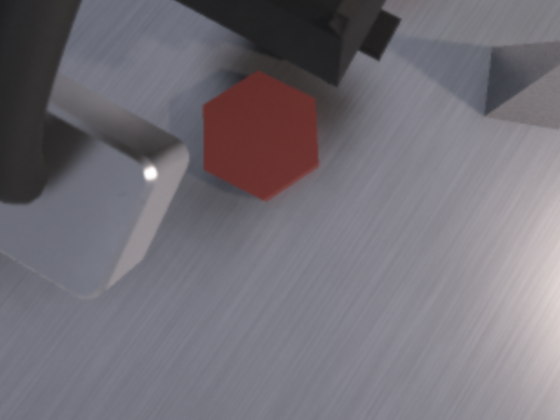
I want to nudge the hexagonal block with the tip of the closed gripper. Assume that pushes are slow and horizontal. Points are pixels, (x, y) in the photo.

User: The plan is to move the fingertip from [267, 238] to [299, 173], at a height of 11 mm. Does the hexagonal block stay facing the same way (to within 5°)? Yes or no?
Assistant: No

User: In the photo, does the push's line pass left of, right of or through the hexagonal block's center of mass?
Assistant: Right of it

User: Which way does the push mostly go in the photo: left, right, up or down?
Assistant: up
